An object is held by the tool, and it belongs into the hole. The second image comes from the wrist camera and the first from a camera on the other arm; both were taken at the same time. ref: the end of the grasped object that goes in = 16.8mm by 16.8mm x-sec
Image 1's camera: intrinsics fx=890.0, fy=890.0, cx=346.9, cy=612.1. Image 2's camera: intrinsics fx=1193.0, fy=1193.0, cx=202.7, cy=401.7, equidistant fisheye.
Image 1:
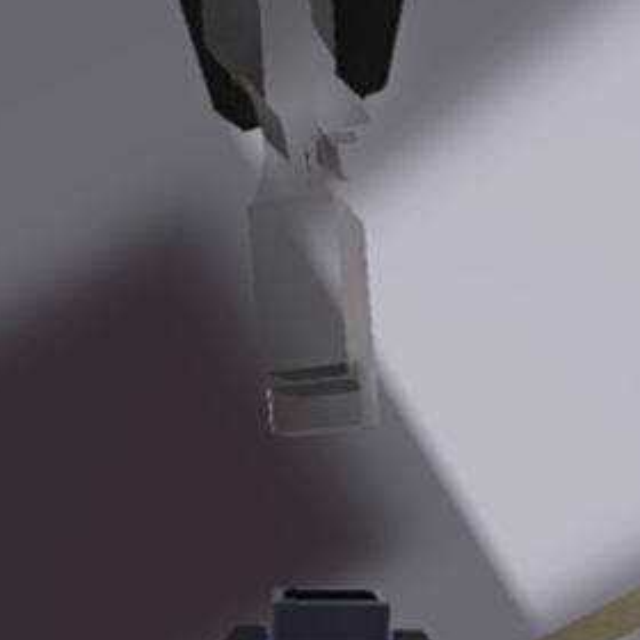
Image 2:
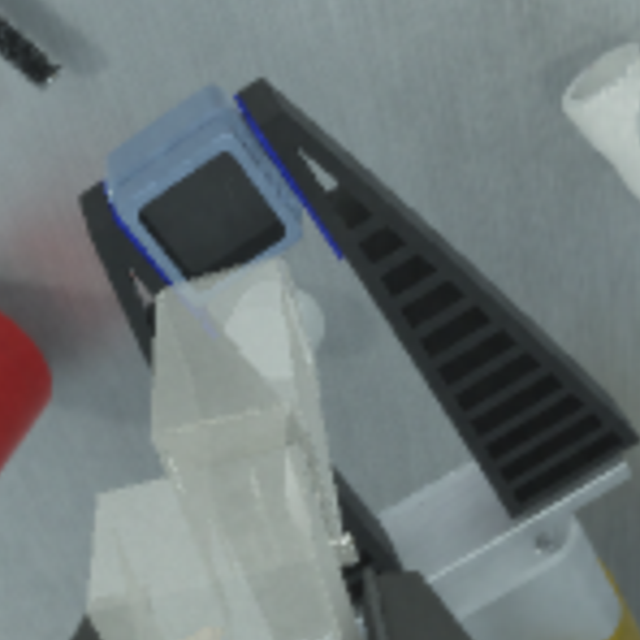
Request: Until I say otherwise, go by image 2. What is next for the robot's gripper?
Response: Swing the object's back end 6 deg right, pivoting on its leading end. Twist it 17 deg counterclockwise, as seen from its back end. Move the object 1.9 mm towards the camera. Then slide it straight in.
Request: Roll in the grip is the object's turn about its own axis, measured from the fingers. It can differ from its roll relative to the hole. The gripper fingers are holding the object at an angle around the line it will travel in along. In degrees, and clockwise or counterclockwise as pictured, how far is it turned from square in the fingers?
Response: 12 degrees, counterclockwise
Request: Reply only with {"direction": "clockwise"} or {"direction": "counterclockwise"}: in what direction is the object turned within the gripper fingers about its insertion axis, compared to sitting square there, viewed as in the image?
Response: {"direction": "counterclockwise"}
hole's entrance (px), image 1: (329, 594)
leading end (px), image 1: (327, 430)
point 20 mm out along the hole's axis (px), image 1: (331, 489)
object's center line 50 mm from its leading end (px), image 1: (302, 143)
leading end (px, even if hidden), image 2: (238, 322)
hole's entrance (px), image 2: (212, 223)
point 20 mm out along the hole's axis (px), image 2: (228, 275)
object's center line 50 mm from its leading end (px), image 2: (258, 574)
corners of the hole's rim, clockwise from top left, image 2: (132, 213), (227, 146), (291, 233), (198, 296)
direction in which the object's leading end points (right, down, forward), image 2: [-0.01, -0.55, 0.84]
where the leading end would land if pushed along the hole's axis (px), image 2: (213, 234)
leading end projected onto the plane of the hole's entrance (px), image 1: (324, 595)
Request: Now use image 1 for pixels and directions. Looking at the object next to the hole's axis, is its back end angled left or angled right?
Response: left
